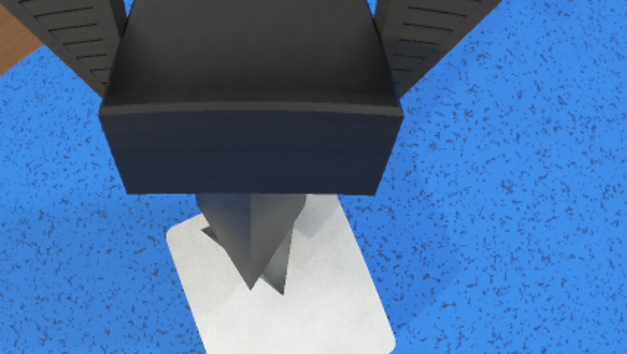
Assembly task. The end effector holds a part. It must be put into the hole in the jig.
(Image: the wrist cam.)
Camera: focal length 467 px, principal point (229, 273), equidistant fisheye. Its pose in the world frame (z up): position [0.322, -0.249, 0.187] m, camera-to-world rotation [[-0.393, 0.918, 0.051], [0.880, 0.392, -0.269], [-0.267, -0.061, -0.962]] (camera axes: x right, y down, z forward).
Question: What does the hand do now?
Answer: Swing the part's tail end 12.2° to the left and 21.8° toward the bottom of the picture, pivoting on its tip. Roll it 19.2° anticlockwise, as seen from its tail end. Move the part 1 mm to the right and 1 mm toward the bottom of the picture. Then slide it straight in.
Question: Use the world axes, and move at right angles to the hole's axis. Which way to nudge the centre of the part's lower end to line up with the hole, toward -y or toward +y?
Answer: +y
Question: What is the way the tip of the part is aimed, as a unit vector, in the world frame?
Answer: [0.42, -0.04, -0.90]
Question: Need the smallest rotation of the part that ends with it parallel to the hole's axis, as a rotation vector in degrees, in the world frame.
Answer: [2, 25, 0]
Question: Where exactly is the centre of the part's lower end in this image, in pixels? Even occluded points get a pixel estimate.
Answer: (250, 231)
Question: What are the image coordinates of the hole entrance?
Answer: (260, 236)
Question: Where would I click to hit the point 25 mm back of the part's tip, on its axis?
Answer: (251, 187)
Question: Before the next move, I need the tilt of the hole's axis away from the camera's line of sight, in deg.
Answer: 14.2
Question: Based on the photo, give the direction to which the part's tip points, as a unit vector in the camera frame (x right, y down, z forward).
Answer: [0.04, 0.43, 0.90]
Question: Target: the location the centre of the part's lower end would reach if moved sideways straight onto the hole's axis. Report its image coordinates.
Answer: (254, 232)
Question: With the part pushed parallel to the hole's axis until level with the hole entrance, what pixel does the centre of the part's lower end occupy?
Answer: (256, 235)
